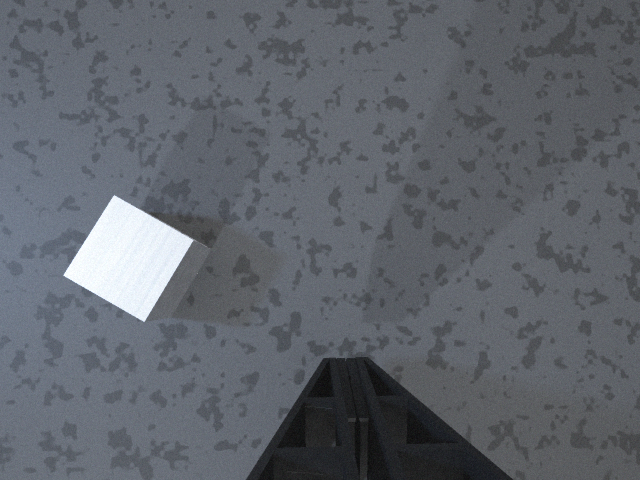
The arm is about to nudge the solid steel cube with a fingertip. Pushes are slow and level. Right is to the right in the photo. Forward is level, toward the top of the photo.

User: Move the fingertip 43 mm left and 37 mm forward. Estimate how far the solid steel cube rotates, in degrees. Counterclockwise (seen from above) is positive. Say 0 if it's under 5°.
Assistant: 26
